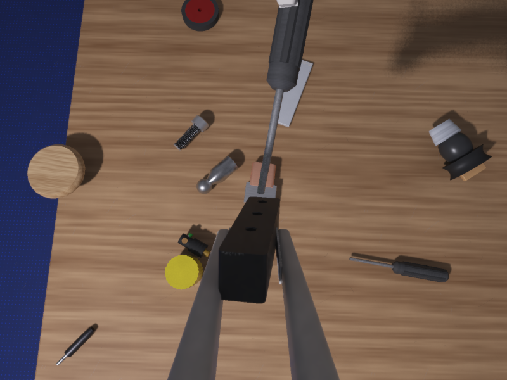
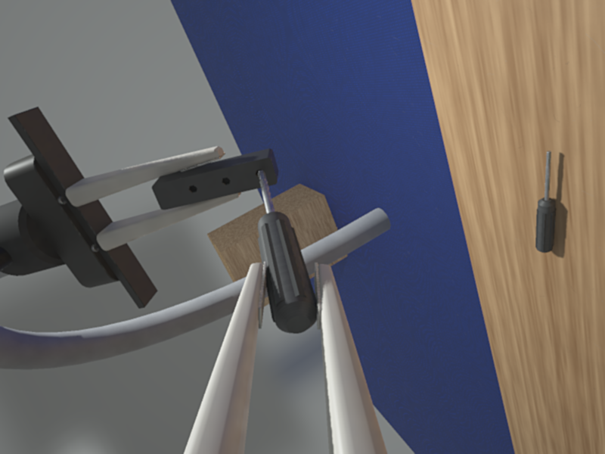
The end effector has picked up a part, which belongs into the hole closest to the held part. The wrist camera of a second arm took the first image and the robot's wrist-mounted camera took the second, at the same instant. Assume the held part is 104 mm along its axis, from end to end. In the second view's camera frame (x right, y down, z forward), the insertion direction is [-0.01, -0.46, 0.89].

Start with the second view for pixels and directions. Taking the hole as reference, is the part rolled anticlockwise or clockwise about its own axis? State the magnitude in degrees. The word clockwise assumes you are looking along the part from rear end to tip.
Hard to tell from this view: probably between 18 degrees clockwise and 17 degrees anticlockwise. A closer look or another angle would help.
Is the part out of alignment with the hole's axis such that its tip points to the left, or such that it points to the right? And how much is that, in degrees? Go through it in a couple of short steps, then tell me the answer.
Tip at (261, 173)
50 mm back along its center line: (274, 226)
If it were straight, that would be at (251, 217)
The difference has a component of 24.2 px to the right
At about 2.51 px/mm, that's 24.2 / 2.51 = 9.6 mm
Its rear end leans asin(9.6 / 50) = 11° that way, so its tip points to the left
Answer: left, 11 degrees
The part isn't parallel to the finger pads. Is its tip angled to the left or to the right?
left
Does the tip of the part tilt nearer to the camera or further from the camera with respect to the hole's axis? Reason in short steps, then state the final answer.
Tip at (261, 173)
50 mm back along its center line: (274, 226)
If it were straight, that would be at (251, 217)
The difference has a component of 5.5 px further from the camera
At about 2.23 px/mm, that's 5.5 / 2.23 = 2.5 mm
Its rear end leans asin(2.5 / 50) = 3° that way, so its tip points nearer to the camera
Answer: nearer
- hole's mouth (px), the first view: (262, 201)
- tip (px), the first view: (260, 193)
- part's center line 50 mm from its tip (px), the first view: (281, 81)
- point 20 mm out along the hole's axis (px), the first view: (263, 157)
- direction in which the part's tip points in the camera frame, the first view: [-0.18, 0.98, 0.11]
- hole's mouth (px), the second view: (259, 173)
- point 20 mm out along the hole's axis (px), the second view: (256, 188)
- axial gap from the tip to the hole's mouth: 3.3 mm
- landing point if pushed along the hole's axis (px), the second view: (261, 170)
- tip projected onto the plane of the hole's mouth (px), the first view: (260, 200)
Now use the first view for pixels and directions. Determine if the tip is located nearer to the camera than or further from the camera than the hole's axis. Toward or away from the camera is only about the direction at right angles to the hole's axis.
further
